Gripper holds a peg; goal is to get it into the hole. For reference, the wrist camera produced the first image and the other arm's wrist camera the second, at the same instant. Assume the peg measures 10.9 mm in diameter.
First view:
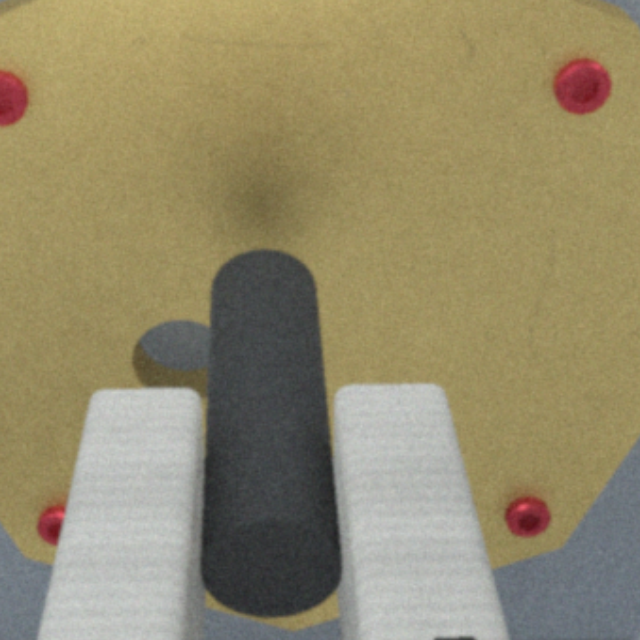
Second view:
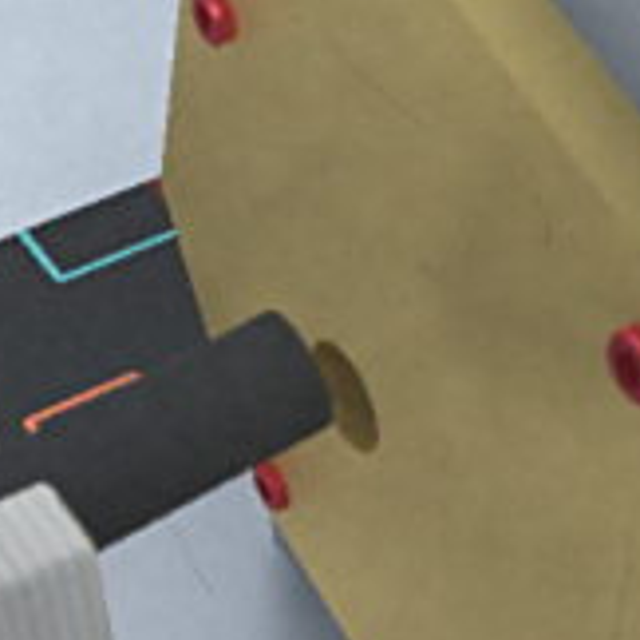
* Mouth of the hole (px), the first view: [182, 361]
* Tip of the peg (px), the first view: [263, 293]
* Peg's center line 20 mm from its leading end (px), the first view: [267, 424]
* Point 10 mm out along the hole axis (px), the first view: [177, 414]
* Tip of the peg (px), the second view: [297, 369]
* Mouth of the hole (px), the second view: [344, 397]
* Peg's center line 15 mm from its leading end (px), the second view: [139, 453]
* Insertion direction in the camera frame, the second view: [0.84, -0.40, 0.36]
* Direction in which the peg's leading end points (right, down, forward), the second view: [0.83, -0.46, 0.32]
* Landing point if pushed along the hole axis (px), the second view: [393, 325]
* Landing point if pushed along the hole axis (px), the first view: [262, 248]
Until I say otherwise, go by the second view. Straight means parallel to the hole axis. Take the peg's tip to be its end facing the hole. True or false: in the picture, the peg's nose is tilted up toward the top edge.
True
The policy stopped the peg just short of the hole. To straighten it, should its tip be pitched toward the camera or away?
Its tip should be pitched away from the camera.
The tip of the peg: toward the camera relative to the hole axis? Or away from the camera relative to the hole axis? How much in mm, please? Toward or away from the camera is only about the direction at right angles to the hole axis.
17.2 mm toward
